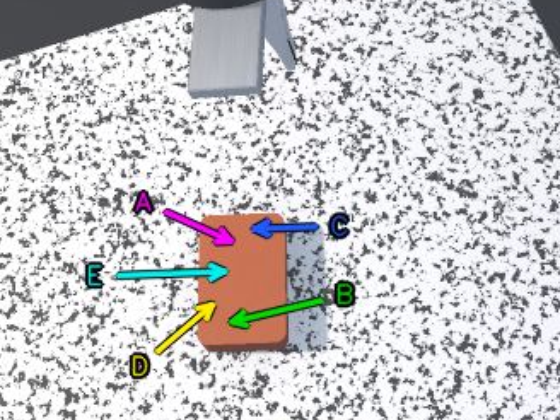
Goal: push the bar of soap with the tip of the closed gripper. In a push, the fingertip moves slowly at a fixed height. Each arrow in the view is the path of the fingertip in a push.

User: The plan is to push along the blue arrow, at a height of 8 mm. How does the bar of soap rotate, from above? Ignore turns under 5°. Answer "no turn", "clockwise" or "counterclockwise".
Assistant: counterclockwise
